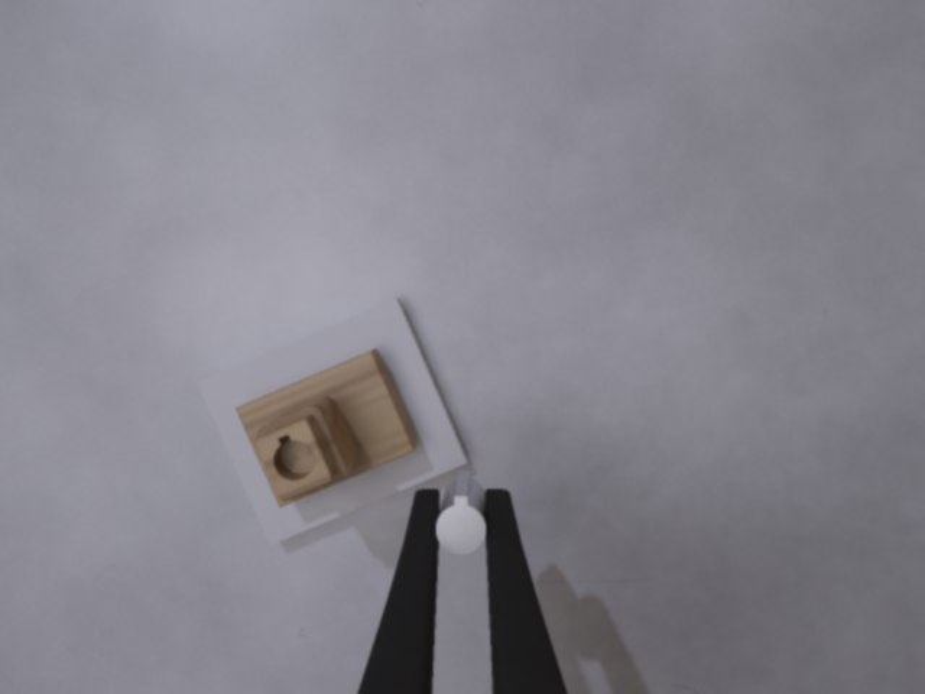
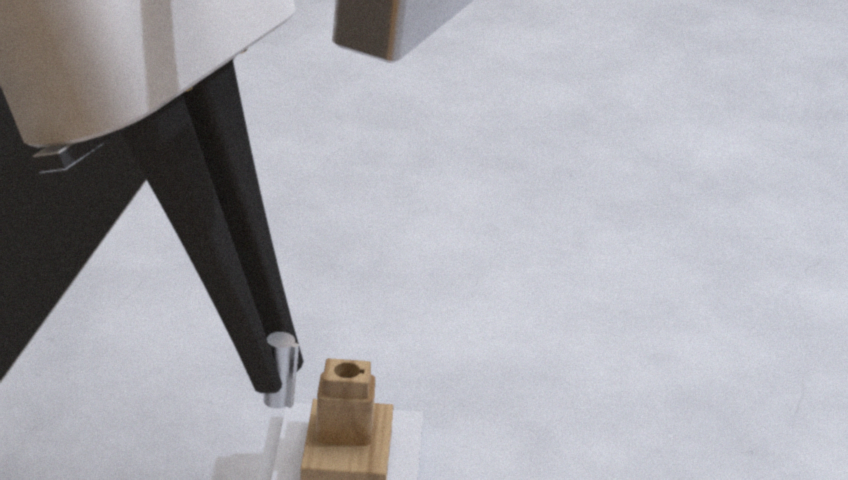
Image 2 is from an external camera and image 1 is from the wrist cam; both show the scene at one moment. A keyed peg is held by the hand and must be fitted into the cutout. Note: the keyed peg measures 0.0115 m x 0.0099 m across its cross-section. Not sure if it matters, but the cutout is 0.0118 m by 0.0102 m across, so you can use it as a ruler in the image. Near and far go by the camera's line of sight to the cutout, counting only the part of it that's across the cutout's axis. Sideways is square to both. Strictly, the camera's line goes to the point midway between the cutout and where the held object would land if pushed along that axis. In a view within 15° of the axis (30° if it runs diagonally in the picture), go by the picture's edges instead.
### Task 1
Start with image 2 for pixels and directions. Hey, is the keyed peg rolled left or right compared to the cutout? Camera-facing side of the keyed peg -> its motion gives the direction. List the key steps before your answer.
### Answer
Across its tip, its midline runs from x=262, y=395 to x=290, y=405
Matched to the cutout, that would run from x=260, y=398 to x=292, y=402
So it's rolled about 23° left
So: Left

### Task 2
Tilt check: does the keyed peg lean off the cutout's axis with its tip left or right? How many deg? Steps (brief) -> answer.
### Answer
Tip at x=276, y=400
20 mm back along its center line: x=279, y=355
If it were straight, that would be at x=276, y=355
The difference has a component of 3.1 px right
At about 2.8 px/mm, that's 3.1 / 2.8 = 1.1 mm
Its rear end leans asin(1.1 / 20) = 3° that way, so its tip points left
So: Left, 3°

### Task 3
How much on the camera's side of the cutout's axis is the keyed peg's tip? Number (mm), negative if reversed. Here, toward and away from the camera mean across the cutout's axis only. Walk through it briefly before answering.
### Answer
Image 2: tip at x=276, y=400, cutout at x=347, y=370
Image 1: tip at x=464, y=497, cutout at x=293, y=460
Let g be the gap along the axis, d the offset away from image 2's camera, and s the offset to the right in image 2
s ≈ -26.3 mm
In image 2 it looks -11.9 mm out along the axis: 0.81 g + 0.59 d + 0.02 s = -11.9
In image 1 it looks -22.9 mm out along the axis: 0.32 g + 0.92 d - 0.23 s = -22.9
Solving: g = 11.9 mm, d = -35.6 mm
So: 35.6
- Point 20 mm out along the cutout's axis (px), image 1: x=271, y=480
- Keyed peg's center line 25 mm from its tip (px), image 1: x=461, y=526
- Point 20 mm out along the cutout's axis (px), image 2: x=348, y=327
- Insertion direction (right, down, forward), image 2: [-0.05, 0.85, 0.52]
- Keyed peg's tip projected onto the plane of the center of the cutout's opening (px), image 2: x=276, y=426
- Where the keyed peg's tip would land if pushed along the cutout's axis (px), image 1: x=464, y=484

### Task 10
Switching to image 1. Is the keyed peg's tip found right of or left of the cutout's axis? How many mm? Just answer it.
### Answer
Right, 42.0 mm
